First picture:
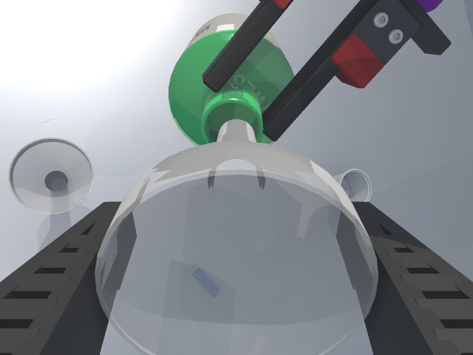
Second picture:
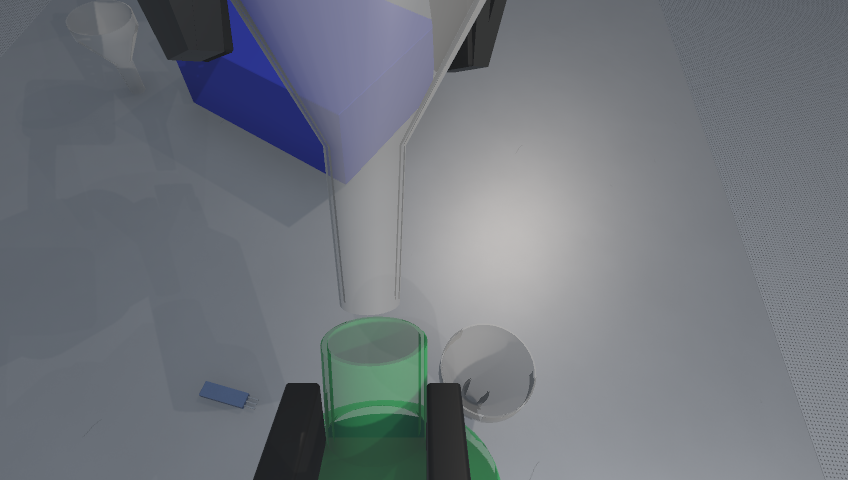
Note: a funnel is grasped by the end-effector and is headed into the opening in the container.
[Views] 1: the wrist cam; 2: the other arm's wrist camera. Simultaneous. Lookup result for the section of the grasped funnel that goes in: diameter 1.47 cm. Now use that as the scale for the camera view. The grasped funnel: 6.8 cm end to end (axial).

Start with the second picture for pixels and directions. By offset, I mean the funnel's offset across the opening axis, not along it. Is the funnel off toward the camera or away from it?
toward
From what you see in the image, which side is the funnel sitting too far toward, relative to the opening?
The left
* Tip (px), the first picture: (236,136)
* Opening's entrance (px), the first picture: (231,129)
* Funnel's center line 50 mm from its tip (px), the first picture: (236,228)
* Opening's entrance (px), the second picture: (374,338)
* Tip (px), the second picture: (369,302)
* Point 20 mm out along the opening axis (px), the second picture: (371,245)
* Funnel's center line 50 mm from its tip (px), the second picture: (361,25)
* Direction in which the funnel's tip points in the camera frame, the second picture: [0.00, 0.96, 0.29]
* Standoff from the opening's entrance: 9.0 mm
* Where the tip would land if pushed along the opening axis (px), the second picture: (371,343)
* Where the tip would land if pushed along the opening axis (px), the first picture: (236,126)
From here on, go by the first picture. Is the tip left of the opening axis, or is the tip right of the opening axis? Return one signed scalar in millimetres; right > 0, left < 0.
1.5
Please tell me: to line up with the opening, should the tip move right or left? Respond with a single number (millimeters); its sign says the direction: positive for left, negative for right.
1.5
